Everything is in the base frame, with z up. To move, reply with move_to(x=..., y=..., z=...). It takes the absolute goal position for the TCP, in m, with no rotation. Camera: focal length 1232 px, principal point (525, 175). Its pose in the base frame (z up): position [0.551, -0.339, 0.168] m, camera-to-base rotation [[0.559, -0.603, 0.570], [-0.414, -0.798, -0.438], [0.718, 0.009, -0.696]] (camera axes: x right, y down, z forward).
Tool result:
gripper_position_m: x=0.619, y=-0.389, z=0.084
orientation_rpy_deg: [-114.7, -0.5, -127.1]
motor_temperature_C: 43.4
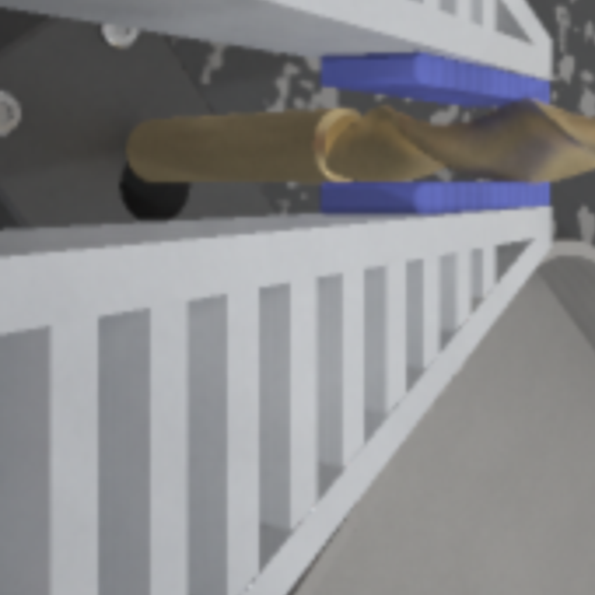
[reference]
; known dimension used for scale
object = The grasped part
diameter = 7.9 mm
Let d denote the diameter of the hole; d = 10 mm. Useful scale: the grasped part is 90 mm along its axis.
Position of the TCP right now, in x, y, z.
x=0.619, y=-0.389, z=0.084
